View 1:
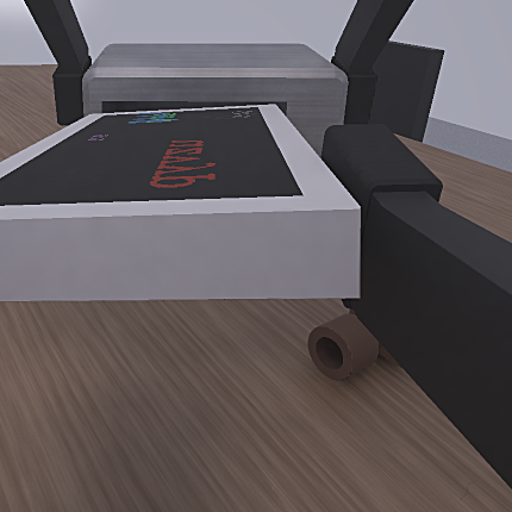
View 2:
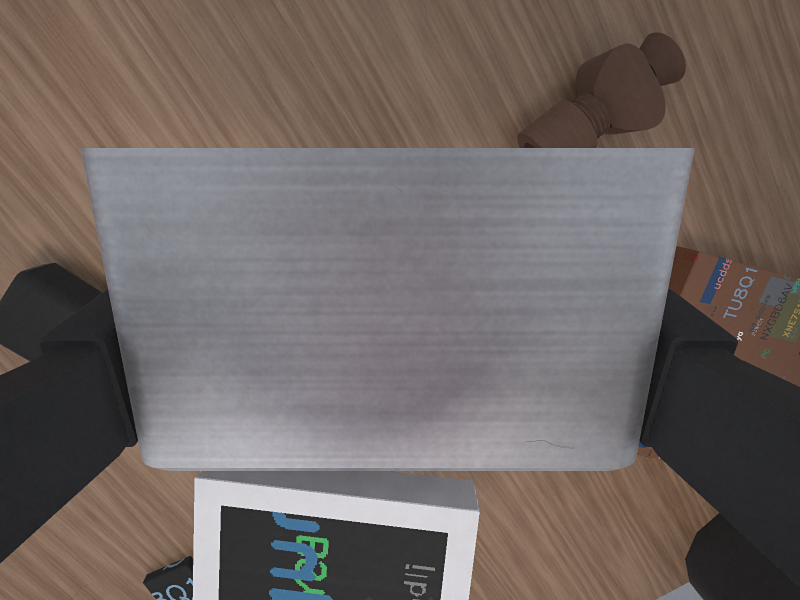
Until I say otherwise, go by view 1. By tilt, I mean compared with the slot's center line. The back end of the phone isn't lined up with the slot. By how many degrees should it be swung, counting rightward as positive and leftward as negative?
+4°
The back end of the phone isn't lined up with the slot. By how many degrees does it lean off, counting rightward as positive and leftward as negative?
-4°
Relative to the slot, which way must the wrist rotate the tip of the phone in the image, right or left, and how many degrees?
Left, 4 degrees
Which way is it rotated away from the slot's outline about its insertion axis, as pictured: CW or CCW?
CCW
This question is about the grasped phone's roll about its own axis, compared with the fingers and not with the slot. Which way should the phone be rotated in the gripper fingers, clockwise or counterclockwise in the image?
Clockwise
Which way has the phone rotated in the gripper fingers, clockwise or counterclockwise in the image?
Counterclockwise
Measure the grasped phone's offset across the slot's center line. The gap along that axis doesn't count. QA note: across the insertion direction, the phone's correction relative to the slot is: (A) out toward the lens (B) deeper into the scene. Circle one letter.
B
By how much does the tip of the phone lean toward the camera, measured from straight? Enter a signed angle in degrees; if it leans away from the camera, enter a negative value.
-9°
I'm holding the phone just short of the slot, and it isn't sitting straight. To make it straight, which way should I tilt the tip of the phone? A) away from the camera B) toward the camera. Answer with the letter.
B
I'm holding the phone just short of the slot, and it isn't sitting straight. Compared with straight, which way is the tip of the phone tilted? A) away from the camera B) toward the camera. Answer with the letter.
A
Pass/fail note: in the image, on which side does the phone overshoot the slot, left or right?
Left
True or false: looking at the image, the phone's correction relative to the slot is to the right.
True
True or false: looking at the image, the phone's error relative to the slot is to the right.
False
